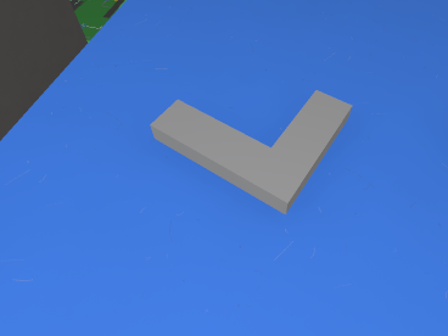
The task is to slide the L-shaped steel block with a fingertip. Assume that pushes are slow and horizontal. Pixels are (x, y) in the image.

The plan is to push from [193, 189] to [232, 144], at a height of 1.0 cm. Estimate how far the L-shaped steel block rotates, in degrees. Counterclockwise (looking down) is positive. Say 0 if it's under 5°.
-10
